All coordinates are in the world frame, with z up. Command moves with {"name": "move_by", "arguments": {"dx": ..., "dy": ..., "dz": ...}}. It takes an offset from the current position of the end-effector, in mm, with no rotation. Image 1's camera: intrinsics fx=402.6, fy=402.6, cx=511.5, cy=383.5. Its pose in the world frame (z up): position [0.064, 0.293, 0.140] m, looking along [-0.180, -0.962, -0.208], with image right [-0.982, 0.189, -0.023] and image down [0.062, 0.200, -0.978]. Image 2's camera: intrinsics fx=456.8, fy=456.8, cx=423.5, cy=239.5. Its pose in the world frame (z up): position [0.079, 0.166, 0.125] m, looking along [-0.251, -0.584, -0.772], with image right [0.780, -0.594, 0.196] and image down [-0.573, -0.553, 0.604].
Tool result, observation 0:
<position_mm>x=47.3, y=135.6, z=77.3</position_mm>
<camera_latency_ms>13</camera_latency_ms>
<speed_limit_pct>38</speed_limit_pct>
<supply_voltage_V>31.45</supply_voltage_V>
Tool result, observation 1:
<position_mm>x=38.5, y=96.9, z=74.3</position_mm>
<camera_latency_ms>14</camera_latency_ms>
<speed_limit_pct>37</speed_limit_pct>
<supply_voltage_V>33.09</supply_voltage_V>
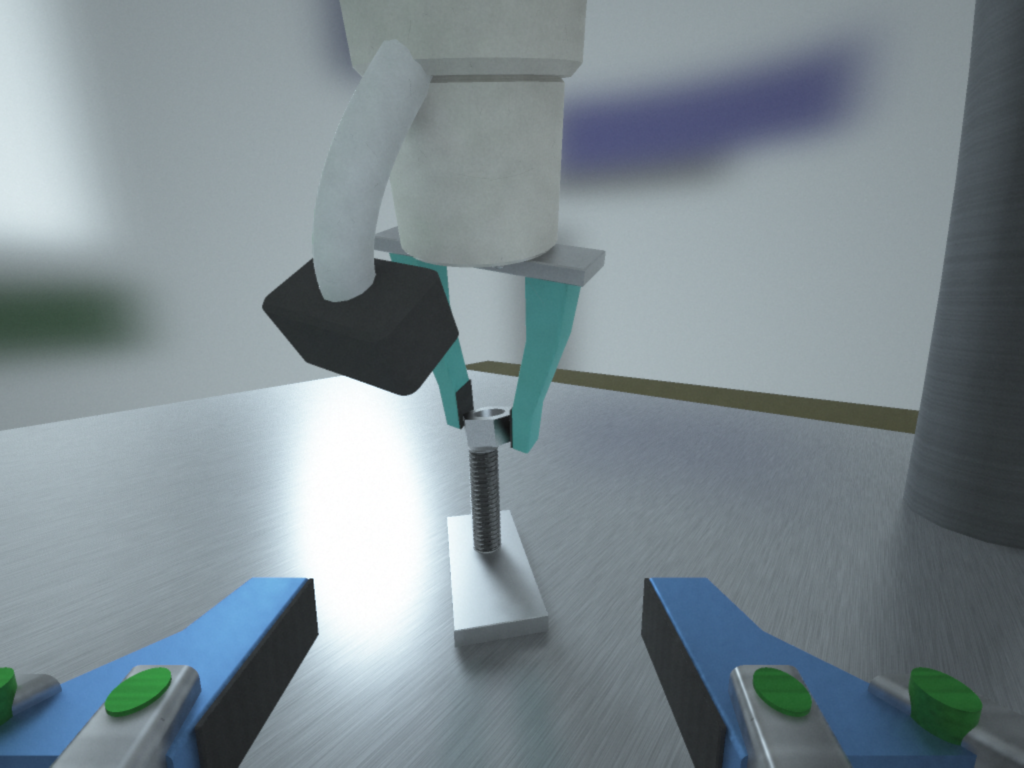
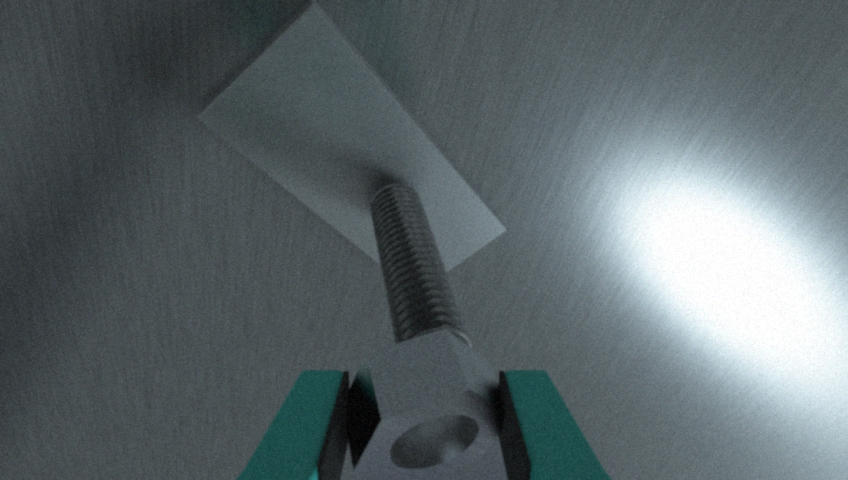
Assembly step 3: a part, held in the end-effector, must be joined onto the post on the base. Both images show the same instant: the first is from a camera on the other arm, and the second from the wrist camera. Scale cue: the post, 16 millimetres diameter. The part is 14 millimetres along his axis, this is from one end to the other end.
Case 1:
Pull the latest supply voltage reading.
33.09 V

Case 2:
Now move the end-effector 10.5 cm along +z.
{"name": "move_by", "arguments": {"dx": 0.0, "dy": 0.0, "dz": 105.0}}
